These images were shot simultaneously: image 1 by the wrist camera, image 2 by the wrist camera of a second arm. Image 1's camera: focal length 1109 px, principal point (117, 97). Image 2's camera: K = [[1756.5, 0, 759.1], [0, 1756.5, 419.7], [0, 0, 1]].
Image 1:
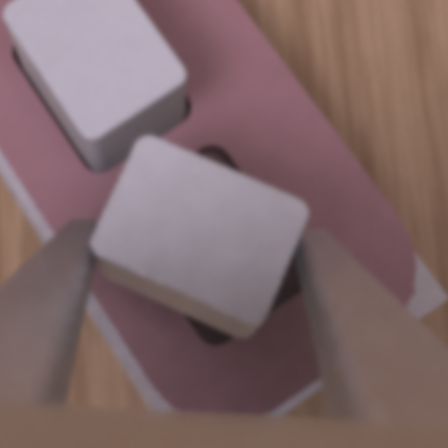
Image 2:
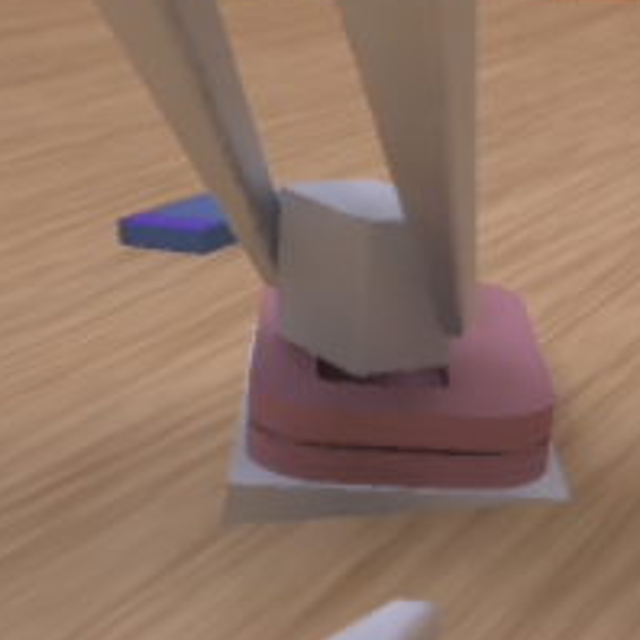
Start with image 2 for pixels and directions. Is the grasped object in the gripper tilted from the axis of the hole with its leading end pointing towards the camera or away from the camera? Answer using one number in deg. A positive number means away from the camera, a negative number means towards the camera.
0
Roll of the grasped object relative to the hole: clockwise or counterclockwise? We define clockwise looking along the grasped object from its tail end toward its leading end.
Counterclockwise
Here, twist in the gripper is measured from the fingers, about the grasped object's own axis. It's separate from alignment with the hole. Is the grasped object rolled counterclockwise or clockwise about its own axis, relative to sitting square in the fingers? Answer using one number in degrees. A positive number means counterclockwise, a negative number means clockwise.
-22
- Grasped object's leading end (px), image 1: (195, 254)
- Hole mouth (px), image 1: (213, 242)
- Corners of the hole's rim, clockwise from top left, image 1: (111, 206), (216, 137), (318, 279), (210, 354)
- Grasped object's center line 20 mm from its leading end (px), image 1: (199, 231)
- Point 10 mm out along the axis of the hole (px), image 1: (216, 231)
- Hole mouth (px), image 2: (382, 358)
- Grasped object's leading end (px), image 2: (361, 348)
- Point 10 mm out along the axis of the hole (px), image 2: (387, 297)
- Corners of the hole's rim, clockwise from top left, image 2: (318, 330), (442, 338), (451, 389), (316, 381)
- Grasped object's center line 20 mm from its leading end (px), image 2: (369, 222)
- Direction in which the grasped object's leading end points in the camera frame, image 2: [-0.14, 0.94, 0.31]
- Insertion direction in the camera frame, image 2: [-0.14, 0.94, 0.31]
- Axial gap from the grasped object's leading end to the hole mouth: 1.5 mm
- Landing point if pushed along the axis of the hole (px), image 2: (360, 357)
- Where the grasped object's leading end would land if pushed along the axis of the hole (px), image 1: (195, 255)
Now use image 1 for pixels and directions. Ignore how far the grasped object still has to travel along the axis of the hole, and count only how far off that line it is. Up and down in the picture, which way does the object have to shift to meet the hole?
Up
